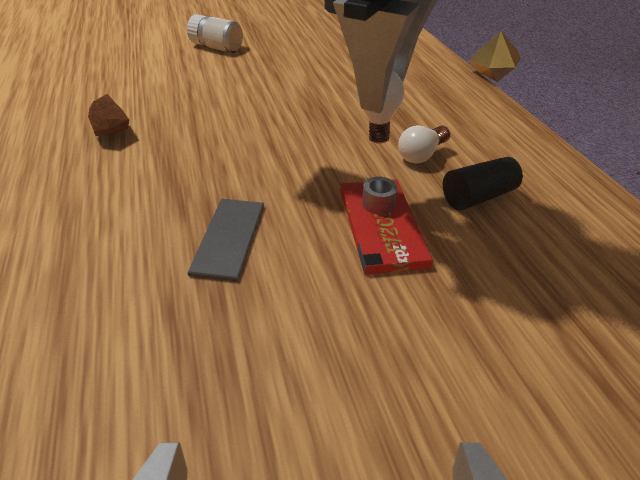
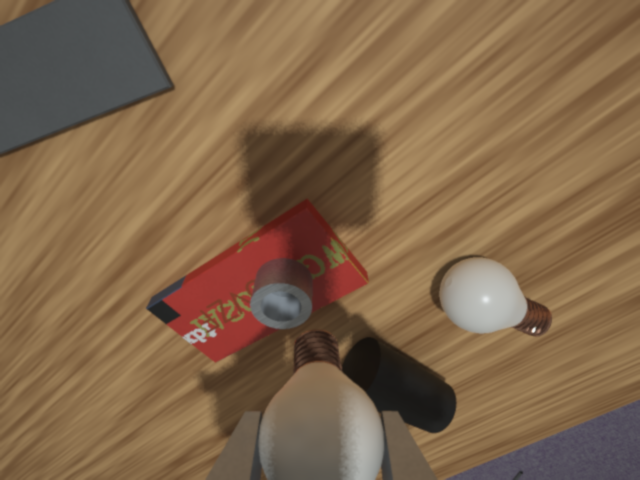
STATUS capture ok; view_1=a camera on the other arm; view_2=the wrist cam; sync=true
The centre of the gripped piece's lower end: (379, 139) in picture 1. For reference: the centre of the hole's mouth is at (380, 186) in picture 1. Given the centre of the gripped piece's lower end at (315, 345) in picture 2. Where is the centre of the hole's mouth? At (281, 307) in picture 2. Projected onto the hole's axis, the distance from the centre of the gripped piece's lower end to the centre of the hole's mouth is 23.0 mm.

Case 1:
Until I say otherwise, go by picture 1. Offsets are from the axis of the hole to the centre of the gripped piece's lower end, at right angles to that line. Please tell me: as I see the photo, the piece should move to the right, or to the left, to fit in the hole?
To the right
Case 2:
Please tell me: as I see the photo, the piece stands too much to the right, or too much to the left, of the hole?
Too much to the left
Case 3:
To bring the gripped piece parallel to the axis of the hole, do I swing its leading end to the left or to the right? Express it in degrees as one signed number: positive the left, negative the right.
5
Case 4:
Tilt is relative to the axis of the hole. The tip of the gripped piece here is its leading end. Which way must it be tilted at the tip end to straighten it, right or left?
left
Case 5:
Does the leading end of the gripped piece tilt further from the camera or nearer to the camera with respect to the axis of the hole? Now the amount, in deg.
5° nearer
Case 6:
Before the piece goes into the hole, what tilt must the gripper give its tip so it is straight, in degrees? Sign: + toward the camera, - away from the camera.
-5°
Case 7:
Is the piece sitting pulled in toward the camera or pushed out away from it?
Pushed out away from the camera, 13.3 mm.
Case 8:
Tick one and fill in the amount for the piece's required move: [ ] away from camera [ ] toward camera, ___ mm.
Toward camera, 13.3 mm
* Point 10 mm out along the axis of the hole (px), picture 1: (382, 172)
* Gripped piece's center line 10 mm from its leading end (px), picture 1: (379, 122)
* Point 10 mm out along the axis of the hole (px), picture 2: (278, 330)
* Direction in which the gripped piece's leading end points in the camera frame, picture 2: [-0.05, -0.47, 0.88]
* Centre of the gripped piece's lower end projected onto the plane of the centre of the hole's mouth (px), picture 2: (316, 288)
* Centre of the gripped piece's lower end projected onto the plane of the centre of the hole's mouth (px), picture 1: (375, 172)
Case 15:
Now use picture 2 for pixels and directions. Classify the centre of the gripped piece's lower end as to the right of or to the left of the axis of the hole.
Right
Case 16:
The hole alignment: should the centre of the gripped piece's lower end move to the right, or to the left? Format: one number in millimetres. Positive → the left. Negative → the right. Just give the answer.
10.8
